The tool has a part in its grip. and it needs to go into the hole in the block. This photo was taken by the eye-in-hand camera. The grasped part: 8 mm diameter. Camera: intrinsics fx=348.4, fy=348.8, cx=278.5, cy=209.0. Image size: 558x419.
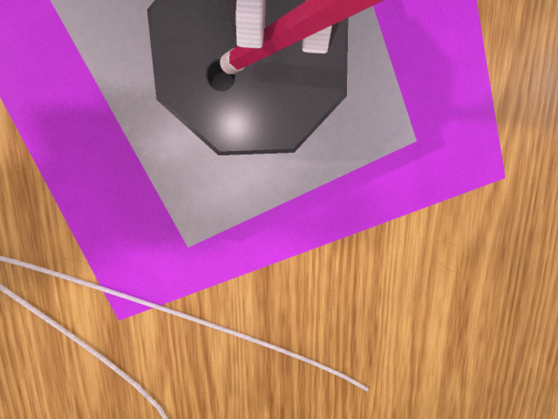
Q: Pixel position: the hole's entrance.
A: (220, 75)
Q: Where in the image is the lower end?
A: (229, 64)
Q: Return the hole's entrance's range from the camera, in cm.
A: 16.0 cm
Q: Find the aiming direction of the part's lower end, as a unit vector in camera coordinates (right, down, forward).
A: [-0.44, -0.19, 0.88]
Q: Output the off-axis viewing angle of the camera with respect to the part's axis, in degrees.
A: 21°
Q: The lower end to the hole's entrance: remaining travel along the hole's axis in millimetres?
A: Hard to tell from nearly end-on: probably 6 to 23 mm. A side view would settle it.
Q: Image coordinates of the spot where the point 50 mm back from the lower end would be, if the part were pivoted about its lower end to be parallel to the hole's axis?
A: (225, 31)
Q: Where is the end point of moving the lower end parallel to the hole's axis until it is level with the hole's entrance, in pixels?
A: (229, 67)
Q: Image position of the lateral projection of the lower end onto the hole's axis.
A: (220, 72)
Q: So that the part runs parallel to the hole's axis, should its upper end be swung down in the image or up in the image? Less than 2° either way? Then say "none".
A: none
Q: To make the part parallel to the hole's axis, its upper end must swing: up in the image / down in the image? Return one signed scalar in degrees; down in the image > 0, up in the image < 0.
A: 1
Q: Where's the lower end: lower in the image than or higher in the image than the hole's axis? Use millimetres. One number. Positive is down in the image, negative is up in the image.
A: -3.1
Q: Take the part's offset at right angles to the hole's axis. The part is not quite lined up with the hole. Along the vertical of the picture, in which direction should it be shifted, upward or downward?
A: Downward
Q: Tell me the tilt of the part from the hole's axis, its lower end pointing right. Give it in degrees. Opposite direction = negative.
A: -19
